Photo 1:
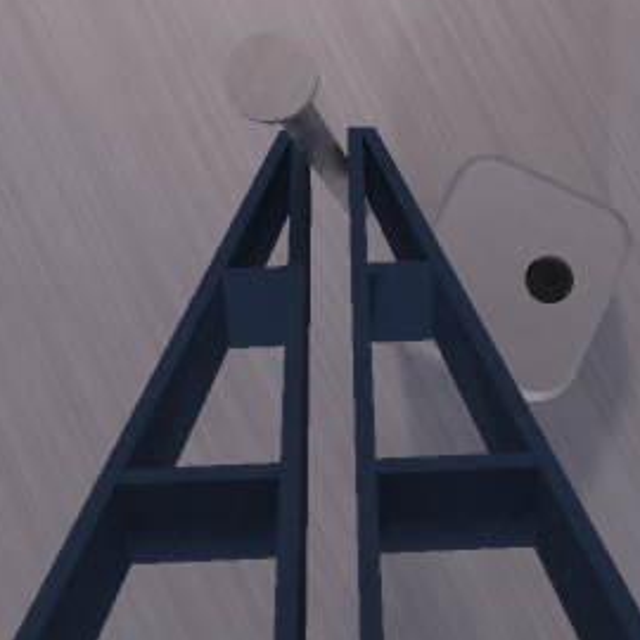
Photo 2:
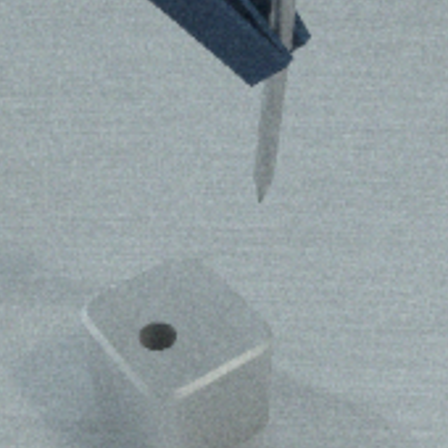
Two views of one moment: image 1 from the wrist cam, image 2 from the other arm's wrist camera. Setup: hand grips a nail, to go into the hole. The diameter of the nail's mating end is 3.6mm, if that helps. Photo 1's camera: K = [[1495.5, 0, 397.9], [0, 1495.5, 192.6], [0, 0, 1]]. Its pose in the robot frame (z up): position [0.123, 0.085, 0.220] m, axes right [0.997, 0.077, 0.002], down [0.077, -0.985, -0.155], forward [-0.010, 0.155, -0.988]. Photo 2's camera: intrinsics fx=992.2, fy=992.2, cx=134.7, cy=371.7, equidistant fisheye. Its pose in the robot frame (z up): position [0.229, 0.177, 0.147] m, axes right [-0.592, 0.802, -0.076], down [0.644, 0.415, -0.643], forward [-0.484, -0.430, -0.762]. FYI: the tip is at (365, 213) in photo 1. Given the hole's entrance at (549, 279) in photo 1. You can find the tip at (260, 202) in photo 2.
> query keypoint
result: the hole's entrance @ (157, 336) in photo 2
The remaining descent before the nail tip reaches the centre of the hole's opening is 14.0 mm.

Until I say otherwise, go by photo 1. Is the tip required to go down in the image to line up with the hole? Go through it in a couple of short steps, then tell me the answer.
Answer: Tip at (365, 213), hole at (549, 279)
Gap along the axis ≈ 14.0 mm
Pushed straight in, it lands at (367, 228)
Its miss has a component of 50.9 px up in the image
Scale that way ≈ 7.51 px/mm
Offset = 50.9 / 7.51 = 6.8 mm
Final answer: Yes
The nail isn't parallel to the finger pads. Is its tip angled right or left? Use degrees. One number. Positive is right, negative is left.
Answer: +7
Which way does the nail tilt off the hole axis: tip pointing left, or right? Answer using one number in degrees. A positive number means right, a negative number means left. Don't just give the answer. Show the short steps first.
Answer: Tip at (365, 213)
50 mm back along its center line: (294, 110)
If it were straight, that would be at (353, 135)
The difference has a component of 59.7 px left
At about 11.03 px/mm, that's 59.7 / 11.03 = 5.4 mm
Its tail end leans asin(5.4 / 50) = 6° that way, so its tip points right
Final answer: +6
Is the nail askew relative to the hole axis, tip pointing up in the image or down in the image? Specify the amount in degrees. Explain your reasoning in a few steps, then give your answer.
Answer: Tip at (365, 213)
50 mm back along its center line: (294, 110)
If it were straight, that would be at (353, 135)
The difference has a component of 25.9 px up in the image
At about 10.82 px/mm, that's 25.9 / 10.82 = 2.4 mm
Its tail end leans asin(2.4 / 50) = 3° that way, so its tip points down in the image
Final answer: Down, 3°
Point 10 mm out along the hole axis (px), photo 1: (557, 271)
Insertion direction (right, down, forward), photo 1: [0.00, 0.15, 0.99]
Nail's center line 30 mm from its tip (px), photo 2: (279, 45)
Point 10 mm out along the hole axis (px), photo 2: (154, 294)
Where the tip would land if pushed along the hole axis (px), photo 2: (259, 261)
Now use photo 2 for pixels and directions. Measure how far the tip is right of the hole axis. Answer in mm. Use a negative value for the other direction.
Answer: +18.0
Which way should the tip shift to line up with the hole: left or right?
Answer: Left
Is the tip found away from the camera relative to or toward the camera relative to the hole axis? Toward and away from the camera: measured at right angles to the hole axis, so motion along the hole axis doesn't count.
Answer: Away
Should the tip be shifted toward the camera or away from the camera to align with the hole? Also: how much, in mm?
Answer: Toward, 17.4 mm
